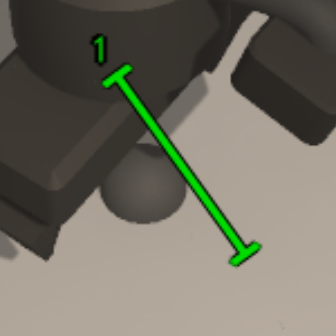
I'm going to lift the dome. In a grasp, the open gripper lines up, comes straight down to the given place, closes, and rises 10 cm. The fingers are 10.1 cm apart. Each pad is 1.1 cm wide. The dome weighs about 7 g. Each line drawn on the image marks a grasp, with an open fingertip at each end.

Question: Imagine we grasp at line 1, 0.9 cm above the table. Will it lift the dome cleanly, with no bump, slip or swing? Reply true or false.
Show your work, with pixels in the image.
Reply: Open fingertips: (117, 75) and (245, 254)
Way in: clear.
The fingers overlap it by 0.6 cm from their tips.
They meet a corner or a slope.
That's too steep for friction to hold.
Answer: false
